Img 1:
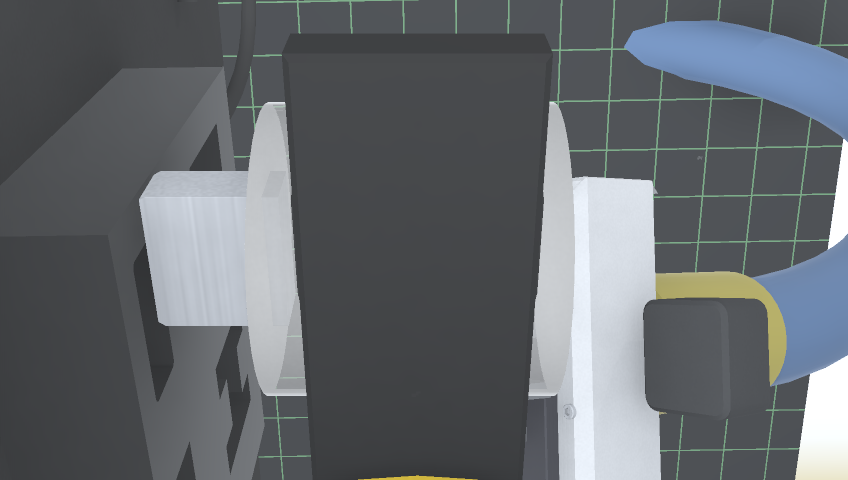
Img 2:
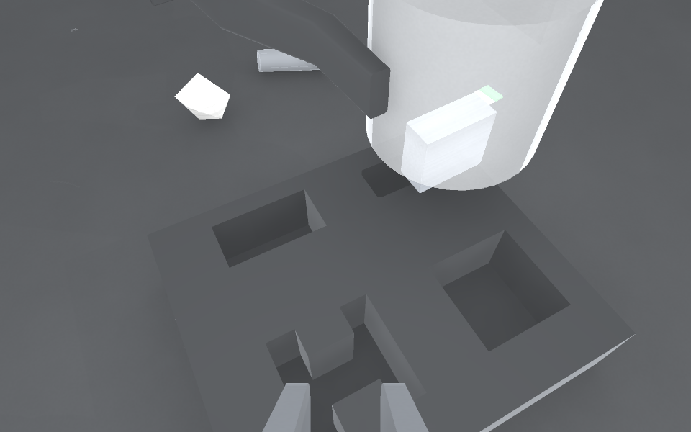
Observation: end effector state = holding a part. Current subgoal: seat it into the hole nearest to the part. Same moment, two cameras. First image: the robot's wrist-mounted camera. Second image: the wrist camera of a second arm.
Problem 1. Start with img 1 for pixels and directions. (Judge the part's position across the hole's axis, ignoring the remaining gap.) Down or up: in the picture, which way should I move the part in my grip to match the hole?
down
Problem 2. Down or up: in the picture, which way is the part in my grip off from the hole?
up
